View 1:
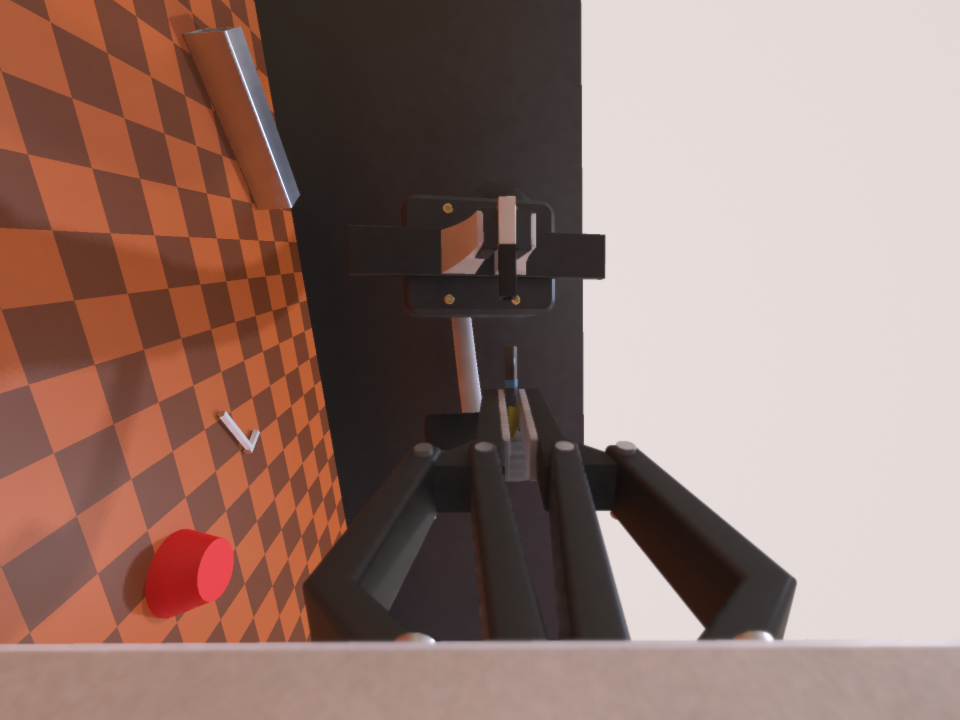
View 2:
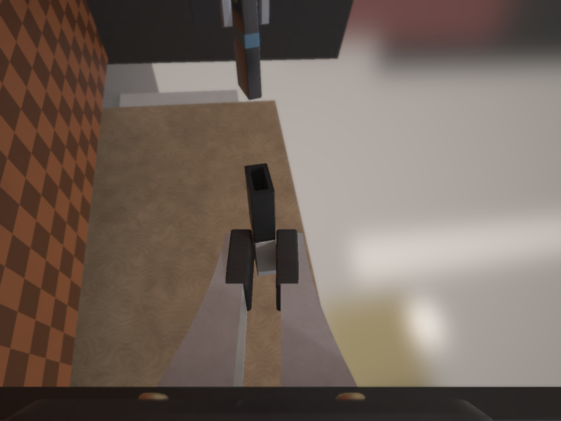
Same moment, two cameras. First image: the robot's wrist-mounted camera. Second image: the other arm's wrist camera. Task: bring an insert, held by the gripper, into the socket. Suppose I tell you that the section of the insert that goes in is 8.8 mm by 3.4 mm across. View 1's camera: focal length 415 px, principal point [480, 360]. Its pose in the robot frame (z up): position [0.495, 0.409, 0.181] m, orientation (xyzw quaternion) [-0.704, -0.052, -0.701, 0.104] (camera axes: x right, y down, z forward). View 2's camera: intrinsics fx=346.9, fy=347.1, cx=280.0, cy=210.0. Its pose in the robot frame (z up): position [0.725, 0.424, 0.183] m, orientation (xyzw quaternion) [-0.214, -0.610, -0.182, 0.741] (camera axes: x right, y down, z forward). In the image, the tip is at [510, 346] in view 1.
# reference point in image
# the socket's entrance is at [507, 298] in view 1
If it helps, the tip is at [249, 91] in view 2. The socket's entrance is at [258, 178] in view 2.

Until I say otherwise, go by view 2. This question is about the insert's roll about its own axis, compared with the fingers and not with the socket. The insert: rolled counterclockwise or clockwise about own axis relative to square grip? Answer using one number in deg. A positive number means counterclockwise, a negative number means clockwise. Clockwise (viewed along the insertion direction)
11
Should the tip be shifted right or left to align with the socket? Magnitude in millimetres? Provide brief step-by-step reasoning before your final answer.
Tip at [249, 91], socket at [258, 178]
Gap along the axis ≈ 18.6 mm
Pushed straight in, it lands at [254, 153]
Its miss has a component of 2.8 px left
Scale that way ≈ 3.7 px/mm
Offset = 2.8 / 3.7 = 0.8 mm
Answer: 0.8 mm right
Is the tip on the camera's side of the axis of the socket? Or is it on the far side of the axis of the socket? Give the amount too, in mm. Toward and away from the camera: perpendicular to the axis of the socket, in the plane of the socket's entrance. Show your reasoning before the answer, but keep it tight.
View 2: tip at [249, 91], socket at [258, 178]
View 1: tip at [510, 346], socket at [507, 298]
Let g be the gap along the axis, d the offset away from view 2's camera, and s the offset to the right in view 2
s ≈ -0.7 mm
In view 2 it looks 21.1 mm out along the axis: 0.75 g + 0.66 d = 21.1
In view 1 it looks 17.0 mm out along the axis: 0.99 g - 0.13 d + 0.02 s = 17.0
Solving: g = 18.6 mm, d = 10.8 mm
Answer: 10.8 mm to the far side
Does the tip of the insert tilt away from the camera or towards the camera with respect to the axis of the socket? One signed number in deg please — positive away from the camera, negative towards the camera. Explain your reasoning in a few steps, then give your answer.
Tip at [249, 91]
10 mm back along its center line: [246, 48]
If it were straight, that would be at [246, 48]
The difference has a component of 0.3 px away from the camera
At about 1.83 px/mm, that's 0.3 / 1.83 = 0.2 mm
Its rear end leans asin(0.2 / 10) = 1° that way, so its tip points towards the camera
Answer: -1
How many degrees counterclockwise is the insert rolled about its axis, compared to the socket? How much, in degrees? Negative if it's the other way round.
11
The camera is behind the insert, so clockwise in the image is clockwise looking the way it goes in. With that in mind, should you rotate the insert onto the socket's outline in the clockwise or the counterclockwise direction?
Rotate it in the clockwise direction.
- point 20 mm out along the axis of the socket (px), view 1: [507, 350]
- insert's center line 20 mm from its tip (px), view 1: [511, 402]
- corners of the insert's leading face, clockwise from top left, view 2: [238, 85], [250, 82], [261, 97], [248, 100]
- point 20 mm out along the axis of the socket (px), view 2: [254, 109]
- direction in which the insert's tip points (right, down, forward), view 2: [0.01, 0.70, 0.72]
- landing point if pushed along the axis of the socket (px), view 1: [510, 294]
